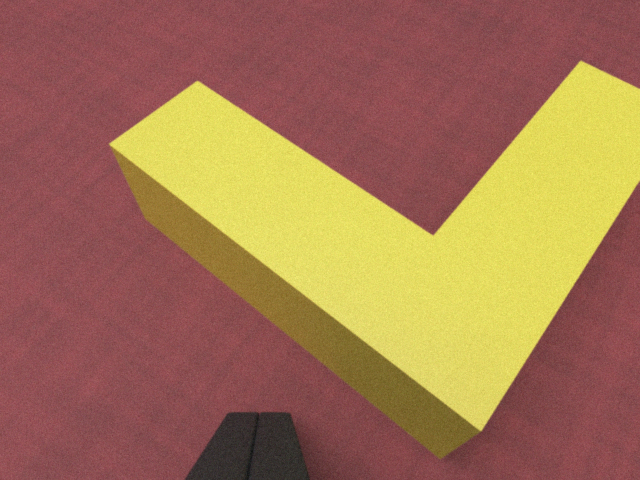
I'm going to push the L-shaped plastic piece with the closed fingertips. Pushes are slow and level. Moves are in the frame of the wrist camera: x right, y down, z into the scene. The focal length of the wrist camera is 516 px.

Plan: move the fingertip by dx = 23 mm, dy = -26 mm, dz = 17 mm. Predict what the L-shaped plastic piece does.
It slides along with almost no turn.

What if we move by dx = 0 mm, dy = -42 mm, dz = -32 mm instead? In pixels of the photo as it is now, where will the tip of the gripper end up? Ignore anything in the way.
(235, 226)
